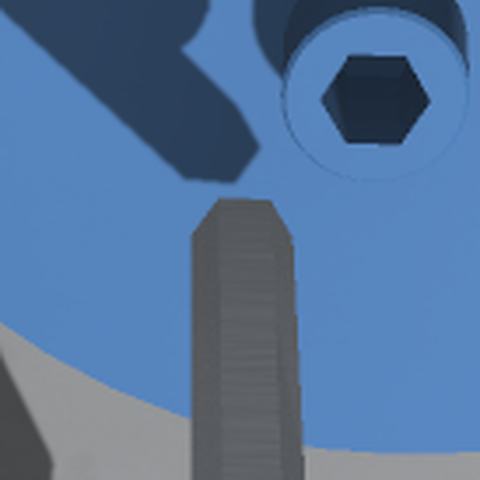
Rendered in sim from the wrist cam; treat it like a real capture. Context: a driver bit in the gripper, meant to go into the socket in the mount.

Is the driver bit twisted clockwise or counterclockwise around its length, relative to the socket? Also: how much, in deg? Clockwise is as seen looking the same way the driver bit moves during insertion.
4° clockwise

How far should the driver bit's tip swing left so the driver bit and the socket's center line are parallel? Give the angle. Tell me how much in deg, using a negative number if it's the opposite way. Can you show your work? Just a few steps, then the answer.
Tip at (242, 232)
30 mm back along its center line: (248, 460)
If it were straight, that would be at (226, 447)
The difference has a component of 21.8 px right
At about 12.07 px/mm, that's 21.8 / 12.07 = 1.8 mm
Its tail end leans asin(1.8 / 30) = 3° that way, so its tip points left
Answer: -3

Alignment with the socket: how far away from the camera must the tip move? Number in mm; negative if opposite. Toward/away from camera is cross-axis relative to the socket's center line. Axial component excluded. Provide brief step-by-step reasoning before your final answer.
Tip at (242, 232), socket at (375, 100)
Gap along the axis ≈ 0.4 mm
Pushed straight in, it lands at (242, 229)
Its miss has a component of 133.5 px farther from the camera
Scale that way ≈ 9.99 px/mm
Offset = 133.5 / 9.99 = 13.4 mm
Answer: -13.4

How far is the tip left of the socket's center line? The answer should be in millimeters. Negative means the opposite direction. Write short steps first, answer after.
Tip at (242, 232), socket at (375, 100)
Gap along the axis ≈ 0.4 mm
Pushed straight in, it lands at (242, 229)
Its miss has a component of 127.6 px left
Scale that way ≈ 11.14 px/mm
Offset = 127.6 / 11.14 = 11.5 mm
Answer: 11.5

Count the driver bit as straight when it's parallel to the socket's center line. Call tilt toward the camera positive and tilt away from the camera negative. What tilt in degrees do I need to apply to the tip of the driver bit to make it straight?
-3°
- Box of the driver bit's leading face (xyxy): [201, 199, 283, 263]
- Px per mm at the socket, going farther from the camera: 10.7
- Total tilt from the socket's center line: 4°
